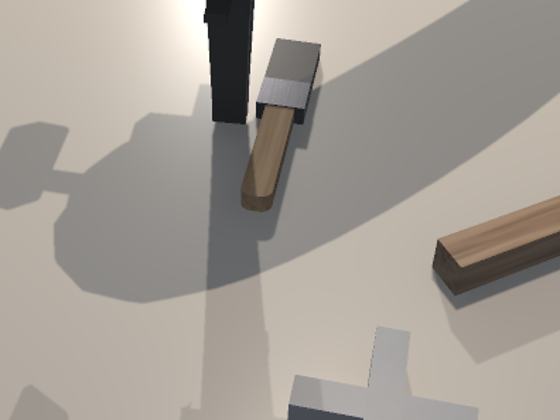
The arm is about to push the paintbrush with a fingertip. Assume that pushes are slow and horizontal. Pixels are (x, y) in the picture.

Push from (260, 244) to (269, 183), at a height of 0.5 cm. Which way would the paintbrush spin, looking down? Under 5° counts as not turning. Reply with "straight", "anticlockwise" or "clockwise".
straight
